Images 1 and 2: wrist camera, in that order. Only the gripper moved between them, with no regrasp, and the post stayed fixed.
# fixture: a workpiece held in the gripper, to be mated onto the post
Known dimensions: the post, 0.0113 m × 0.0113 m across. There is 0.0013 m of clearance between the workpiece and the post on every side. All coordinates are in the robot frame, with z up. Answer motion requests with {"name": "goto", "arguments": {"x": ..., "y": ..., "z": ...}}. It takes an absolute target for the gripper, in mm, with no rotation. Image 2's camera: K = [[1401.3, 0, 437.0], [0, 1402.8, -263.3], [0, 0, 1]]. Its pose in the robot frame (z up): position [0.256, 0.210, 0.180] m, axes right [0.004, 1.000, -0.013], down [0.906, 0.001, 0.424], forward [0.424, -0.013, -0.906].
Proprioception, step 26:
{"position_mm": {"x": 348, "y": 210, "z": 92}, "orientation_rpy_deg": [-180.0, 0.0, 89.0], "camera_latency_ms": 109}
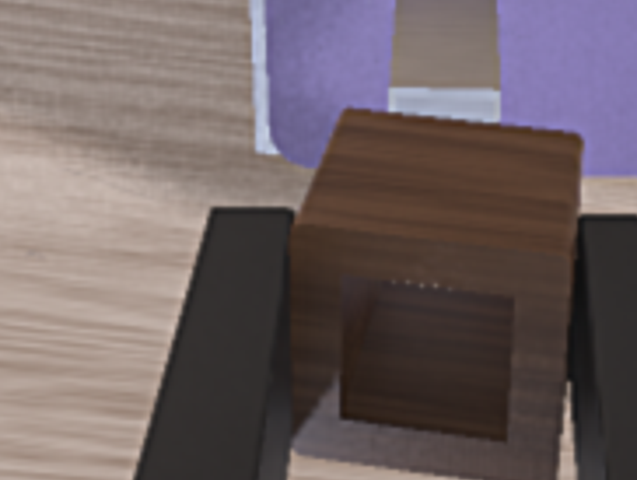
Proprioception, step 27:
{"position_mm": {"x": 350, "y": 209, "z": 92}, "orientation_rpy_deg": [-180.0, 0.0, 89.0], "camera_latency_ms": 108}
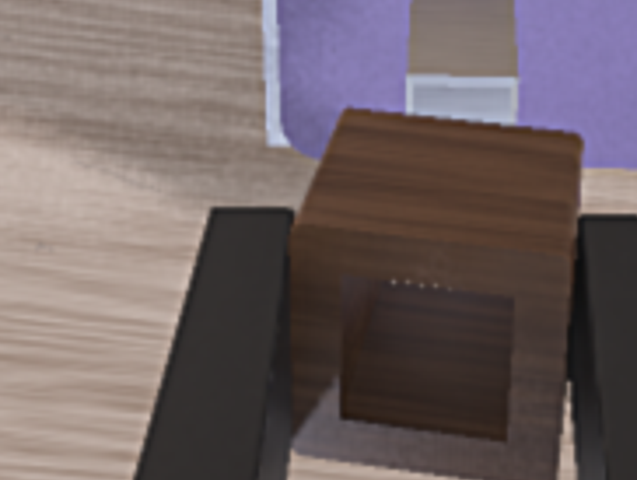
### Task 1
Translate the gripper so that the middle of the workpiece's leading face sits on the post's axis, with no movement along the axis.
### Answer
{"name": "goto", "arguments": {"x": 350, "y": 209, "z": 92}}

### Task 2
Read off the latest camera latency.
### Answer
108 ms

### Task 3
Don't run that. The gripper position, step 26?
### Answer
{"x": 348, "y": 210, "z": 92}

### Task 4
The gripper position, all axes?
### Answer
{"x": 350, "y": 209, "z": 92}

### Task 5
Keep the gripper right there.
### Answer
{"name": "goto", "arguments": {"x": 350, "y": 209, "z": 92}}
